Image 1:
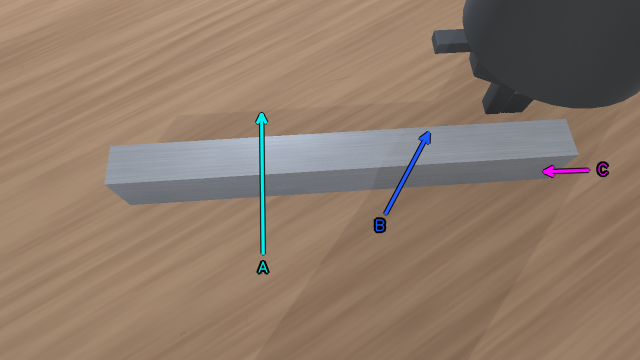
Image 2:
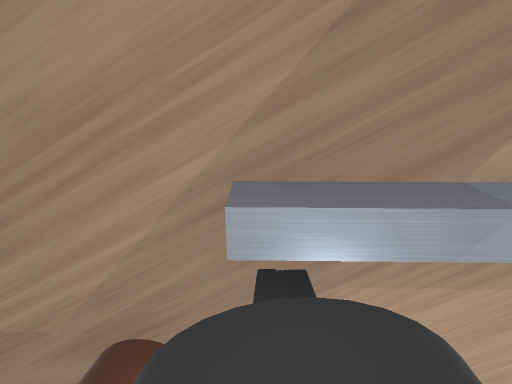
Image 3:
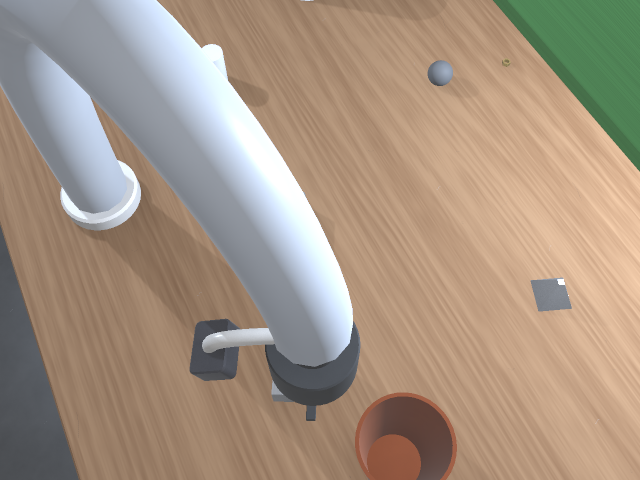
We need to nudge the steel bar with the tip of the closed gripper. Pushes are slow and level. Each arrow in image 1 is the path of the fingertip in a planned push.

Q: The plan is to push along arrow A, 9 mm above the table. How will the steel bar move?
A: It slides, and turns clockwise by about 25° (seen from above).

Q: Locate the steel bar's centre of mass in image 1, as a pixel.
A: (341, 163)
